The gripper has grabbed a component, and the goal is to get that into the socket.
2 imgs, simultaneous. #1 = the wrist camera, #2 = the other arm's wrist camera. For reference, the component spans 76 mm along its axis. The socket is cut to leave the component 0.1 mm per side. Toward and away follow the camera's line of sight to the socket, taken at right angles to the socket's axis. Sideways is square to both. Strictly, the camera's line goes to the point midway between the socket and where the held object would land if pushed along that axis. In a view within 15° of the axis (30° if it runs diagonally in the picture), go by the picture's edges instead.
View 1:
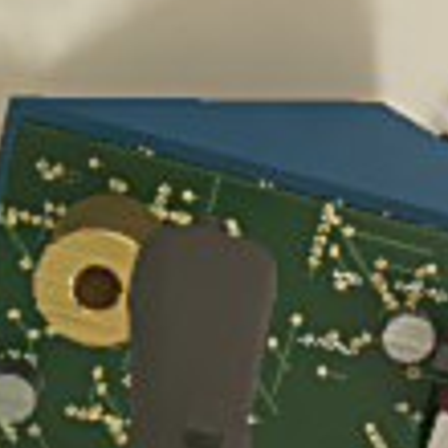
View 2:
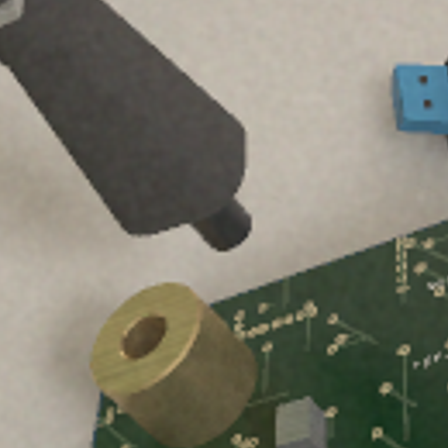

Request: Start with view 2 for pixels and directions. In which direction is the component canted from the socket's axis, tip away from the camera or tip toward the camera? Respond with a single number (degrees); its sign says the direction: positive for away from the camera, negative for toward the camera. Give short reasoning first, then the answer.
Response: If it were straight, the component would be seen about 54° from end-on
It's seen about 47° from end-on
Its rear end leans 54 - 47 = 7° toward the camera, so its tip points away from the camera
Final answer: 7
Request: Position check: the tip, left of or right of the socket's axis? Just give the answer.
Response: Right
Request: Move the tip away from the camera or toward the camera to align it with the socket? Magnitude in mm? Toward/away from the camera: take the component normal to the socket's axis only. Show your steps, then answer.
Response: View 2: tip at x=230, y=230, socket at x=142, y=335
View 1: tip at x=206, y=234, socket at x=96, y=289
Let g be the gap along the axis, d the offset away from view 2's camera, and s the offset to the right in view 2
s ≈ 16.4 mm
In view 2 it looks 1.2 mm out along the axis: 0.8 g + 0.6 d - 0.04 s = 1.2
In view 1 it looks -11.0 mm out along the axis: 0.47 g - 0.66 d - 0.59 s = -11.0
Solving: g = 0.5 mm, d = 2.4 mm
Final answer: 2.4 mm toward
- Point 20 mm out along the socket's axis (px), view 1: x=66, y=368
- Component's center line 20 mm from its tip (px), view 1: x=198, y=325
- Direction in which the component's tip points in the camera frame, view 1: [-0.02, -0.33, 0.94]
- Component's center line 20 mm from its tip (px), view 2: x=143, y=133
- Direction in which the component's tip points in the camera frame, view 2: [0.57, 0.54, 0.62]
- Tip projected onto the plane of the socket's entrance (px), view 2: x=232, y=233
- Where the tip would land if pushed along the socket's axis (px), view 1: x=206, y=232
